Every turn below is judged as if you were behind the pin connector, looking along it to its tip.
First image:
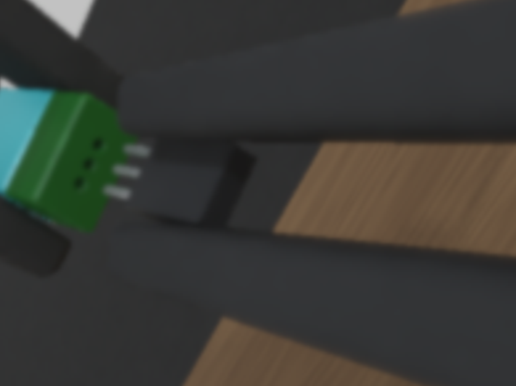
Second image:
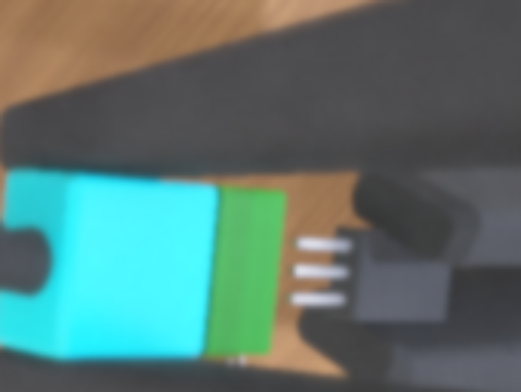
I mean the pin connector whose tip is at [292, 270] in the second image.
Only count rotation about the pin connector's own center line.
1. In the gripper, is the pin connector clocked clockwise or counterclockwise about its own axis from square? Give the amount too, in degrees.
23 degrees clockwise
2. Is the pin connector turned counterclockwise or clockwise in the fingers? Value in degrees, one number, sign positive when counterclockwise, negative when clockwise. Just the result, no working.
-23
